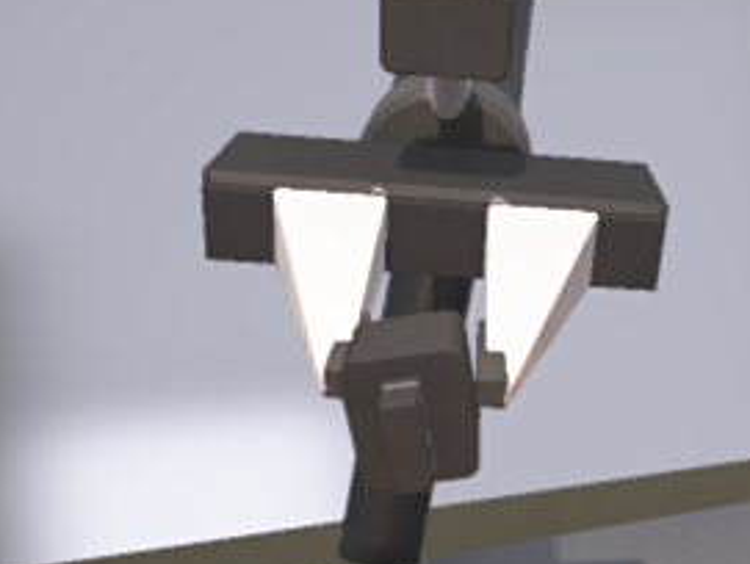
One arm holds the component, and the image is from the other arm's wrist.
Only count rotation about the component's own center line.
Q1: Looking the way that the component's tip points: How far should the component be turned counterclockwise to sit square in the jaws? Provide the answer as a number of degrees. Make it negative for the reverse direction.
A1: 12
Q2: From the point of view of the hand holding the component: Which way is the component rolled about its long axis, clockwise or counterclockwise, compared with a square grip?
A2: Clockwise
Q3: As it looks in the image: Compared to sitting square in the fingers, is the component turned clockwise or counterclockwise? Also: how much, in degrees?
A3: 12° counterclockwise
